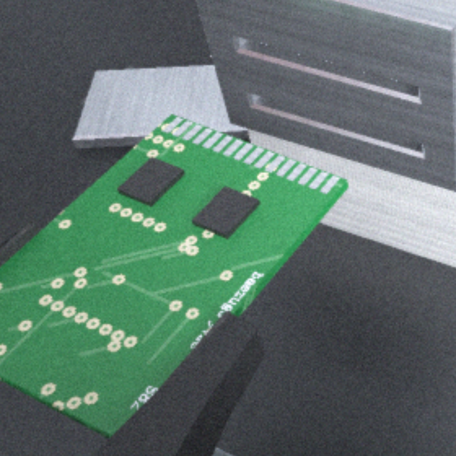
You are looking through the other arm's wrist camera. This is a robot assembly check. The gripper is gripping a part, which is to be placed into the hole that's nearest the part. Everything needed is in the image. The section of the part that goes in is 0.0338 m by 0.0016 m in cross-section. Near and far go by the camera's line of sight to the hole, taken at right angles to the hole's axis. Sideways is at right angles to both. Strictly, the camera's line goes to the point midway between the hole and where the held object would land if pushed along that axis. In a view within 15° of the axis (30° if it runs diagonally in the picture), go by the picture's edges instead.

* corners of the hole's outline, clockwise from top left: (235, 39), (416, 89), (417, 100), (238, 50)
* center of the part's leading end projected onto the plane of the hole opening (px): (320, 74)

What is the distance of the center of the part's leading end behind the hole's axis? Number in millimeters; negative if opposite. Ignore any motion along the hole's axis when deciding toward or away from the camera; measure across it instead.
+1.7

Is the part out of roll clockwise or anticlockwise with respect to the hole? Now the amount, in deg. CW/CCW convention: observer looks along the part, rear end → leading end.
1° anticlockwise
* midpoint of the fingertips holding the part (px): (133, 276)

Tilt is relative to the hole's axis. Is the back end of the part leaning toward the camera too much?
No

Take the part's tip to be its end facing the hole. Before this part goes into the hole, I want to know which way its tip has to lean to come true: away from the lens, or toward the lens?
Away from the lens
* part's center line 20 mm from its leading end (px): (172, 235)
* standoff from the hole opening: 19.7 mm
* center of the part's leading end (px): (257, 148)
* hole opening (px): (324, 68)
